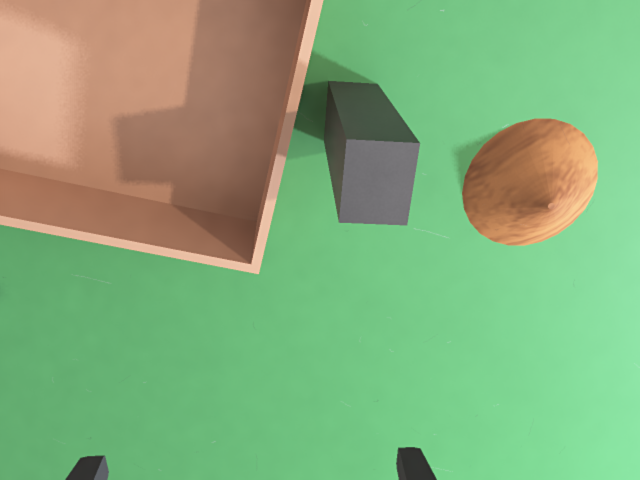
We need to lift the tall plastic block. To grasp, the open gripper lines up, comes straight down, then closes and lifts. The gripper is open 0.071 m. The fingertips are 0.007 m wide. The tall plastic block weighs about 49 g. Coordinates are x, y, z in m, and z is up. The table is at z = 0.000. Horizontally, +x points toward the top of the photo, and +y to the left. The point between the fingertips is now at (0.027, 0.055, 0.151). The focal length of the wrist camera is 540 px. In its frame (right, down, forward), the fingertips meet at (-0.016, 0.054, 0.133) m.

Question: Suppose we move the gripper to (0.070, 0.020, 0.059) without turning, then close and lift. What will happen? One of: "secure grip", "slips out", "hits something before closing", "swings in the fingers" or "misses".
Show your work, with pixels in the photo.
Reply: Open fingertips: (261, 165) and (456, 165)
Their height above the table: 0.059 m
Way in: clear.
The fingers overlap it by 0.030 m from their tips.
Width at the pads: 0.023 m
Once gripped, the pads press on it head-on.
Weight: about 49 g
Center of mass: (361, 141), 0.004 m horizontally from the middle of where it's gripped
The pads can hold that.
Answer: secure grip

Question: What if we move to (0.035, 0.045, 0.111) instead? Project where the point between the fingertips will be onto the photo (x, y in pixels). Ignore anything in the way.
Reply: (293, 331)

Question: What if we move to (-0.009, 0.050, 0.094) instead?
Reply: (281, 401)
